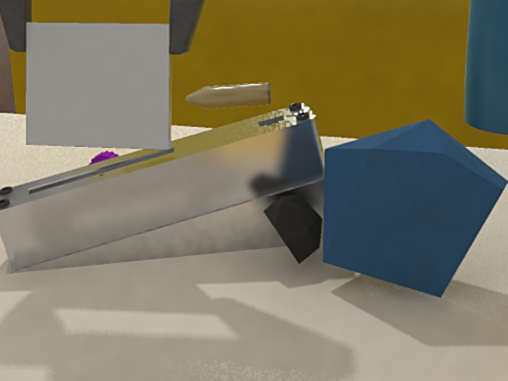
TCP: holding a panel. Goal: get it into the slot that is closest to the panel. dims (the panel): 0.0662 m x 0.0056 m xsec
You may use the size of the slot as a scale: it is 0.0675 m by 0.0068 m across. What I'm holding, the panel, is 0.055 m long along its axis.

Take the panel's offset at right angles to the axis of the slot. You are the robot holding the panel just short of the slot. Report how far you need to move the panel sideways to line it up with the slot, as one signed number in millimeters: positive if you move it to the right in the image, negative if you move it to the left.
-1.7 mm
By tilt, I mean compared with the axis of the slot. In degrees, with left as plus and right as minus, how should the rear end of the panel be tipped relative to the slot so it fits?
+18°
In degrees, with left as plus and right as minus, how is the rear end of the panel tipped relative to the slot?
-18°
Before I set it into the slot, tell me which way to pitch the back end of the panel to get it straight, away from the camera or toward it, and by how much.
Toward the camera by 11°
